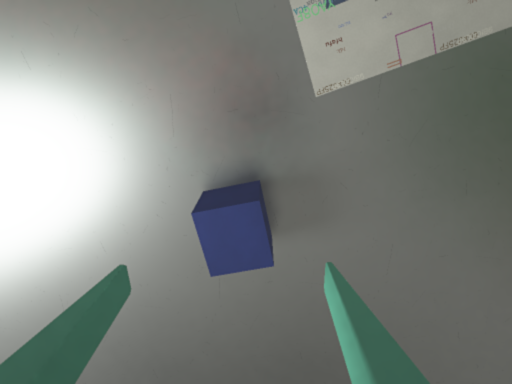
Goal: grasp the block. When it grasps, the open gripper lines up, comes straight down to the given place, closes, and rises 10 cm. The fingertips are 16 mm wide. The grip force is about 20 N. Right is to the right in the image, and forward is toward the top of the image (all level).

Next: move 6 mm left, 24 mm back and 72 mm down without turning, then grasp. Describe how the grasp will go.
The fingers miss it, and close on air.
